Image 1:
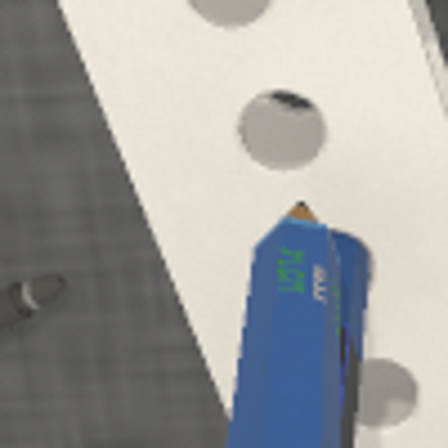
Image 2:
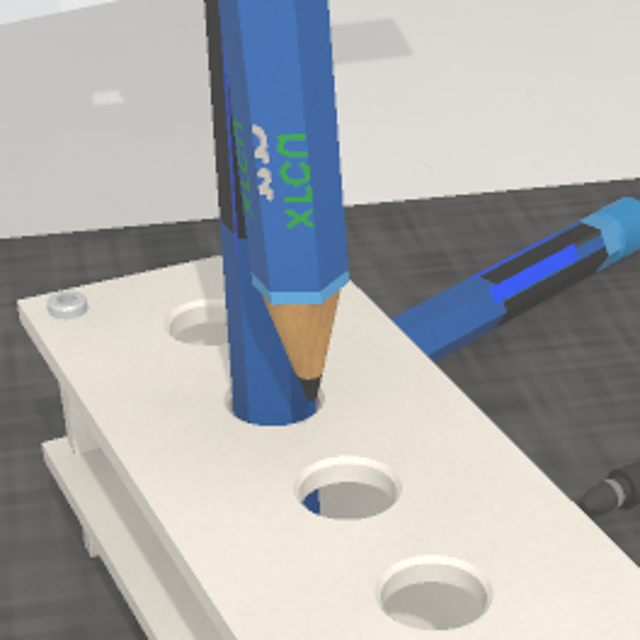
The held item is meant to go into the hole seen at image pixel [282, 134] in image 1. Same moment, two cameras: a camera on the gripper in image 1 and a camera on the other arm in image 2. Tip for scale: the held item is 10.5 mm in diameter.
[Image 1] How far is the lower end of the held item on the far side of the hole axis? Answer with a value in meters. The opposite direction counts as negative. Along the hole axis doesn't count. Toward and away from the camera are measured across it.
+0.0058
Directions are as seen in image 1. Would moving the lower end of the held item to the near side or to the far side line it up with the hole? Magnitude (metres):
Near side, 0.0058 m
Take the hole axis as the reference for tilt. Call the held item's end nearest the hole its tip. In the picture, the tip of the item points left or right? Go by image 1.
left
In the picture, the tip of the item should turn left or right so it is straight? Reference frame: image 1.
right
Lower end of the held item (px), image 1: (301, 204)
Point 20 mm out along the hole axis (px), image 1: (265, 193)
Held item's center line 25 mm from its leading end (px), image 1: (294, 294)
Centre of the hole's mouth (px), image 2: (347, 487)
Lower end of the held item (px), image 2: (312, 399)
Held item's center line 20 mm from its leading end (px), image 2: (296, 237)
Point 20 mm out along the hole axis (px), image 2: (345, 332)
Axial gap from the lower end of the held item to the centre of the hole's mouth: 0.0078 m
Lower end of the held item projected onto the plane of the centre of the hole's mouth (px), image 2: (313, 456)
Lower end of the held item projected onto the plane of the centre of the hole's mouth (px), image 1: (306, 181)
